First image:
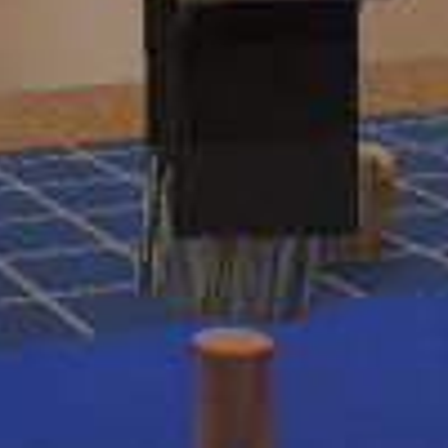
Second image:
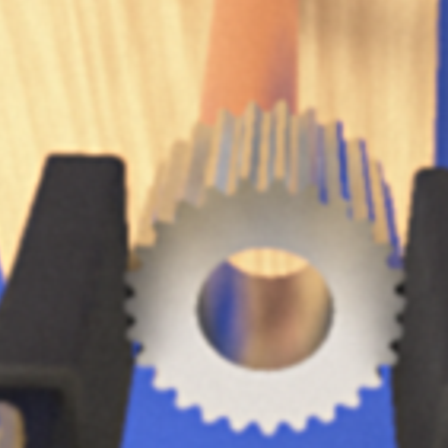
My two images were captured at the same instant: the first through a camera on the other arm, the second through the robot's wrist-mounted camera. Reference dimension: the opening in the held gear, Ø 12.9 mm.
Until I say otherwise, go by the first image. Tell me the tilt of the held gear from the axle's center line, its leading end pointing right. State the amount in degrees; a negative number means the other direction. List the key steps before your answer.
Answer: Leading end at [221, 293]
10 mm back along its center line: [230, 230]
If it were straight, that would be at [221, 230]
The difference has a component of 9.9 px right
At about 6.77 px/mm, that's 9.9 / 6.77 = 1.5 mm
Its rear end leans asin(1.5 / 10) = 9° that way, so its leading end points left
=> -9
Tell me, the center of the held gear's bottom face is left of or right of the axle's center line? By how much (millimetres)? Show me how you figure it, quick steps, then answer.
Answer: Leading end at [221, 293], axle at [232, 340]
Gap along the axis ≈ 8.5 mm
Pushed straight on, it lands at [222, 347]
Its miss has a component of 10.6 px left
Scale that way ≈ 6.67 px/mm
Offset = 10.6 / 6.67 = 1.6 mm
=> 1.6 mm left
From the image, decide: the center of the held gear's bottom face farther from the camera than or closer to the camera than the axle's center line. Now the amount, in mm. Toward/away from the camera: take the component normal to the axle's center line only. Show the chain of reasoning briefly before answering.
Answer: The first image: leading end at [221, 293], axle at [232, 340]
The second image: leading end at [269, 222], axle at [245, 163]
Let g be the gap along the axis, d the offset away from the first image's camera, and s the offset to the right in the first image
s ≈ -1.6 mm
In the first image it looks 7.0 mm out along the axis: 0.95 g + 0.32 d = 7.0
In the second image it looks 3.0 mm across the axis (right is positive): -0.99 d + 0.11 s = 3.0
Solving: g = 8.4 mm, d = -3.2 mm
=> 3.2 mm closer
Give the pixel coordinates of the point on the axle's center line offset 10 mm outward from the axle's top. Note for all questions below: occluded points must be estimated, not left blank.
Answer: [232, 278]
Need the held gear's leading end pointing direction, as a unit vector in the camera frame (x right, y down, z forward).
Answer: [-0.12, 0.99, 0.13]
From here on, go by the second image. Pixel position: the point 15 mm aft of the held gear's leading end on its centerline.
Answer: [266, 286]
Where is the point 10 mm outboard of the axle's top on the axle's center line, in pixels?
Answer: [242, 212]
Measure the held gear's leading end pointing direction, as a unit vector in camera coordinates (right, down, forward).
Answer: [0.01, -0.50, 0.86]
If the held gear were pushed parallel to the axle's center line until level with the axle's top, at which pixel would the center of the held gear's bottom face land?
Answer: [271, 180]
